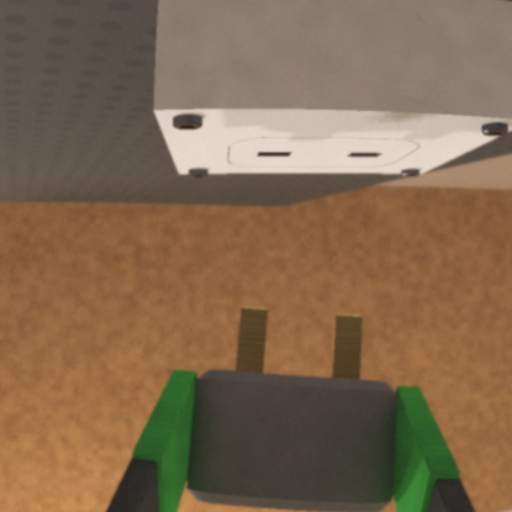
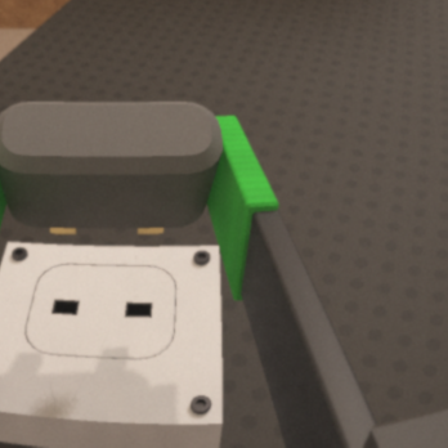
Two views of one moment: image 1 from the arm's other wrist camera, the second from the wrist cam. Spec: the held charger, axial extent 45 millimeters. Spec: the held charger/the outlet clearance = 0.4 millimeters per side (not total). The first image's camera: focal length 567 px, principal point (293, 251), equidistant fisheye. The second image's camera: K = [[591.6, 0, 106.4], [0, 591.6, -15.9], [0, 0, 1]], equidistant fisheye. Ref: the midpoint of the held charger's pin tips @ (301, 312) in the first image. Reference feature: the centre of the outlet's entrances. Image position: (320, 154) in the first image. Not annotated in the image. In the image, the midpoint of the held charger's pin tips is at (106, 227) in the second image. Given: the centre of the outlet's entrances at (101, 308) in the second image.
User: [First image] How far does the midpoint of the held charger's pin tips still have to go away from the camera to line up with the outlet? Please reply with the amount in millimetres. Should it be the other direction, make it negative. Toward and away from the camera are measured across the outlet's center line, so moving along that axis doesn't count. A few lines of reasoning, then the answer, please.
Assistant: The first image: tip at (301, 312), outlet at (320, 154)
The second image: tip at (106, 227), outlet at (101, 308)
Let g be the gap along the axis, d the offset away from the first image's camera, and s the offset to the right in the first image
s ≈ -5.3 mm
In the first image it looks 36.5 mm out along the axis: 0.98 g + 0.2 d = 36.5
In the second image it looks 20.6 mm out along the axis: 0.57 g + 0.82 d + 0.09 s = 20.6
Solving: g = 37.3 mm, d = -0.2 mm
Answer: 0.2

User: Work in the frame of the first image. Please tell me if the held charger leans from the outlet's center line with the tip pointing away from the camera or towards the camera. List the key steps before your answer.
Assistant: If it were straight, the held charger would be seen about 94° from end-on
It's seen about 77° from end-on
Its rear end leans 94 - 77 = 17° towards the camera, so its tip points away from the camera
Answer: away

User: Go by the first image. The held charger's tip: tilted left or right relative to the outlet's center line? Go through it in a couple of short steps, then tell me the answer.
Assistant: Tip at (301, 312)
30 mm back along its center line: (293, 440)
If it were straight, that would be at (304, 435)
The difference has a component of 10.5 px left
At about 4.29 px/mm, that's 10.5 / 4.29 = 2.4 mm
Its rear end leans asin(2.4 / 30) = 5° that way, so its tip points right
Answer: right

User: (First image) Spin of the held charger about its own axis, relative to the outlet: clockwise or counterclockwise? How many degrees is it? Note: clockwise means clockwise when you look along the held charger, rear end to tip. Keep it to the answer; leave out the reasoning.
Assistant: 6° counterclockwise
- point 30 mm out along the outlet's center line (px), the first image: (323, 280)
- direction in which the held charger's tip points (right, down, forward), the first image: [0.07, -0.94, 0.33]
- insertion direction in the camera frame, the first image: [-0.02, -1.00, 0.03]
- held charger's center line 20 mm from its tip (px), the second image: (106, 191)
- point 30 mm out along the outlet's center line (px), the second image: (89, 247)
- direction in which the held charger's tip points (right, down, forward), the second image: [0.00, 0.75, 0.66]
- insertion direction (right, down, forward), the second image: [0.10, 0.91, 0.41]
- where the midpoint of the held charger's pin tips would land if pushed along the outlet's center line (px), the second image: (119, 308)
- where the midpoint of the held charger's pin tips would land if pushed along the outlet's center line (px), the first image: (297, 154)
